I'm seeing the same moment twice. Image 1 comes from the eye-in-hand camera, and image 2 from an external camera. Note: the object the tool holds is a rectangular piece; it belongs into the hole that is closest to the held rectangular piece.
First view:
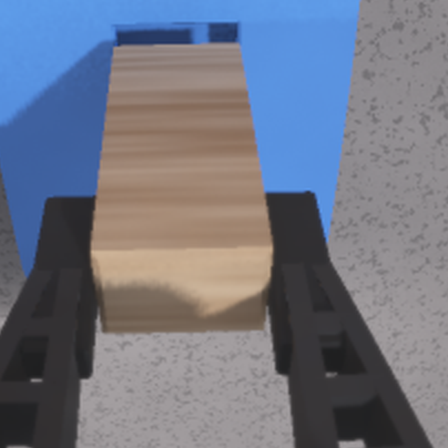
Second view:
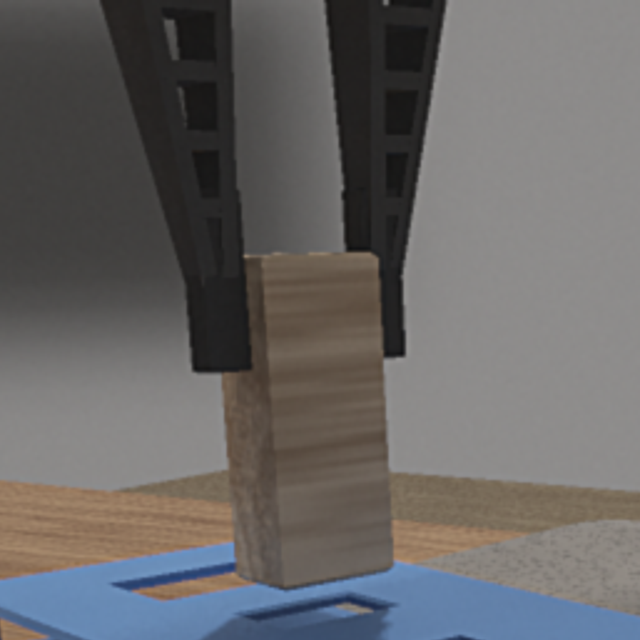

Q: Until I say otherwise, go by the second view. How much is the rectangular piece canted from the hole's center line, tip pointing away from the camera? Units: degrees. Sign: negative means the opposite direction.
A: 0

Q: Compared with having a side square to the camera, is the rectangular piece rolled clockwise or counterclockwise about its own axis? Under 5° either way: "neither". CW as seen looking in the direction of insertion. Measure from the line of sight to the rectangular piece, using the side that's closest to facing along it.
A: counterclockwise

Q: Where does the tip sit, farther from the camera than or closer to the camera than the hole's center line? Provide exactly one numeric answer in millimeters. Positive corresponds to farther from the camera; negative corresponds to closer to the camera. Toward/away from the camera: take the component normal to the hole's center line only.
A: -0.1
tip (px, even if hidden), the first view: [177, 78]
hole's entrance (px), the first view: [177, 62]
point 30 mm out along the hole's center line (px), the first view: [178, 139]
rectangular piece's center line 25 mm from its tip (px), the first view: [179, 145]
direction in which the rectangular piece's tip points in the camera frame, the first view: [0.01, -0.68, 0.73]
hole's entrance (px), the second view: [317, 609]
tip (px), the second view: [315, 576]
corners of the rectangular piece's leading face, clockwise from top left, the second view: [244, 580], [343, 562], [386, 572], [286, 591]
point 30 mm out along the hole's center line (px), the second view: [308, 464]
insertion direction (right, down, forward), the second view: [0.02, 0.97, 0.22]
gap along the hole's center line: 7.0 mm
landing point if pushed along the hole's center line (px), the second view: [318, 609]
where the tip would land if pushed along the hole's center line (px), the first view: [177, 63]
